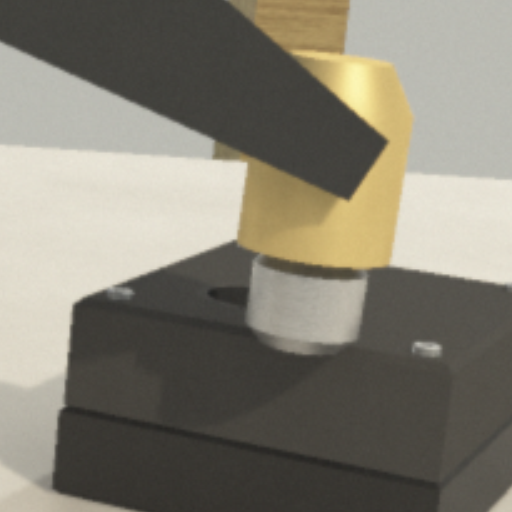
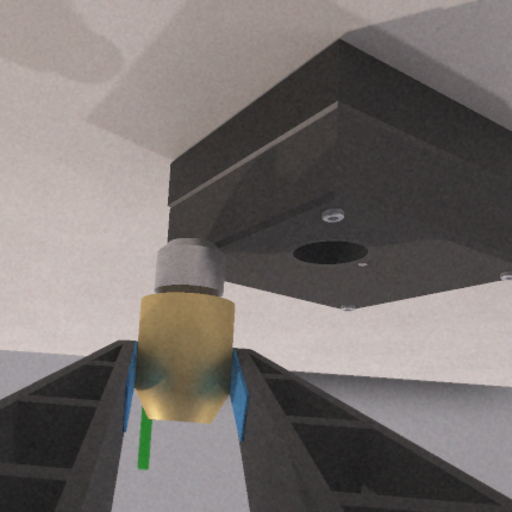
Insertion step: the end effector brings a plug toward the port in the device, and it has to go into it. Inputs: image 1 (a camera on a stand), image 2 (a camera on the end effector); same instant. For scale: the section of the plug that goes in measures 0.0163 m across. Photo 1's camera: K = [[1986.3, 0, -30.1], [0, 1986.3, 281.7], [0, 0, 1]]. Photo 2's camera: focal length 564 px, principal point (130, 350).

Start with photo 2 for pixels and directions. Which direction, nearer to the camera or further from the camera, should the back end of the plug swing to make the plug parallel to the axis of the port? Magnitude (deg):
nearer, 2°

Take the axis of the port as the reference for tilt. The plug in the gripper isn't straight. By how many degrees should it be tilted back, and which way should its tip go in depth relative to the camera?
2°, tip away from the camera

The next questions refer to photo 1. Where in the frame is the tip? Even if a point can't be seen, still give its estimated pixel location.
(299, 344)

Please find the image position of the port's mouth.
(259, 298)

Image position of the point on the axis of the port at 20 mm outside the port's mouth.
(272, 175)

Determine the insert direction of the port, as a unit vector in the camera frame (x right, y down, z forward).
[-0.08, 0.98, 0.21]

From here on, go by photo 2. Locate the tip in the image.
(191, 245)

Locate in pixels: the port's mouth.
(329, 253)

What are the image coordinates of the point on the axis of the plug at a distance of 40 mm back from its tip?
(180, 413)

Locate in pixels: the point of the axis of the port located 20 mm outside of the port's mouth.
(327, 336)

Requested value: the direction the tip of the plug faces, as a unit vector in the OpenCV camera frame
[0.08, -0.99, 0.11]

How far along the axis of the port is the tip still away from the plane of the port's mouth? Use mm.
0.3 mm

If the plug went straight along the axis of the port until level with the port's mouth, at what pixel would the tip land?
(191, 244)

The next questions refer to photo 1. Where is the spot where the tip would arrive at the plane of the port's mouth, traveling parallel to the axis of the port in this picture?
(298, 347)

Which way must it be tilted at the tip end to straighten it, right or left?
right

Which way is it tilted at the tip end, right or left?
left
